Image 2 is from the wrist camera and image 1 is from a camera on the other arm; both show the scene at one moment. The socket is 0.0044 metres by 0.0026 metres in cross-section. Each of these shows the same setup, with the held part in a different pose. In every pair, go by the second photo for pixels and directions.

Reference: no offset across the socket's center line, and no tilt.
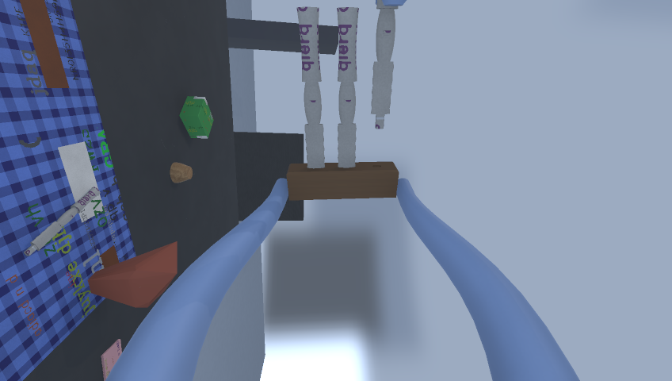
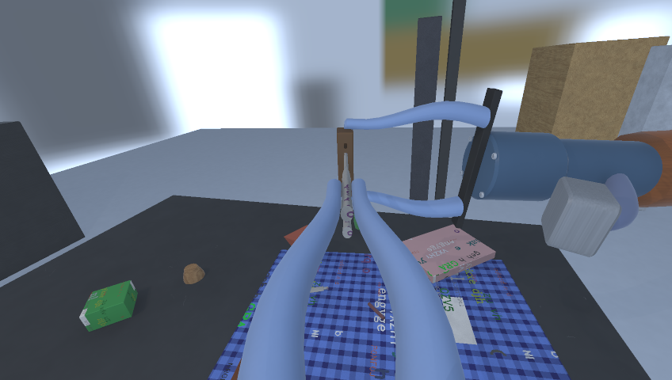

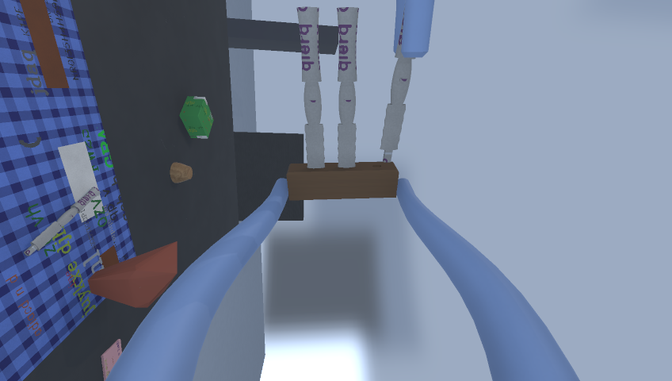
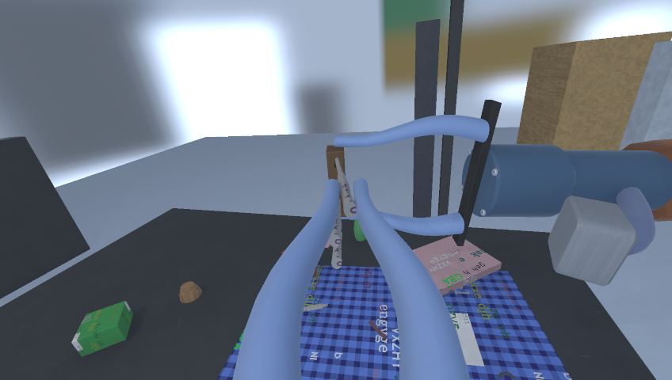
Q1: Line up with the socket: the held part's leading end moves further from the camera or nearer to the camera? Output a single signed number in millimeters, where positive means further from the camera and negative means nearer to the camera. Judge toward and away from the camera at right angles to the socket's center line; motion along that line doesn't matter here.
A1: 5
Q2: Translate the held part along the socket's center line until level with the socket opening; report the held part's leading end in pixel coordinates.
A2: (337, 159)
